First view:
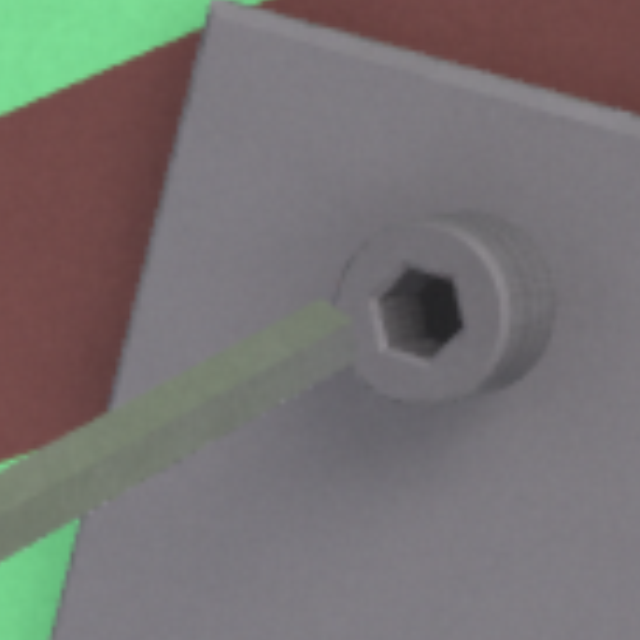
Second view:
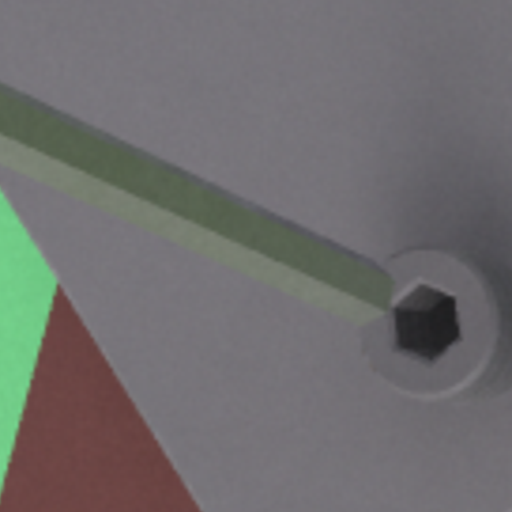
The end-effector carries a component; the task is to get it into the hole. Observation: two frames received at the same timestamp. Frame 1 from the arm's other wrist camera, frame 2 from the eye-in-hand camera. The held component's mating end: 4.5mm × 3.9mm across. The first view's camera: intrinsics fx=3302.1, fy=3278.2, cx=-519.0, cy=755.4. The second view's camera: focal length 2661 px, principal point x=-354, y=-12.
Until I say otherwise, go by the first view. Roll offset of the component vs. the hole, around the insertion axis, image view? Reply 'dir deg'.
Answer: cw 15
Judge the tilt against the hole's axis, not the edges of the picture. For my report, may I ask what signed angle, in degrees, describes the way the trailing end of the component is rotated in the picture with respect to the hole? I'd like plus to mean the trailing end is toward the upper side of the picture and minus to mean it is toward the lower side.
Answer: -11°
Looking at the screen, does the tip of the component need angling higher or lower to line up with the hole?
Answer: Lower
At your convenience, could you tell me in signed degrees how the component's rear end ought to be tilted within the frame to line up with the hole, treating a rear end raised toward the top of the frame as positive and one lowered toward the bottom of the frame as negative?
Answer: +11°
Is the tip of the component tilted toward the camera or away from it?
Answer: toward
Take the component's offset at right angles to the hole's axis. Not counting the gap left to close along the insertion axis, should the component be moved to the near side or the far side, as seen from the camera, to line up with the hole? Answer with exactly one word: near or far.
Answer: near
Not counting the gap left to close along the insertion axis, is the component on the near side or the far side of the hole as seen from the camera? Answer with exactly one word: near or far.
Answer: far
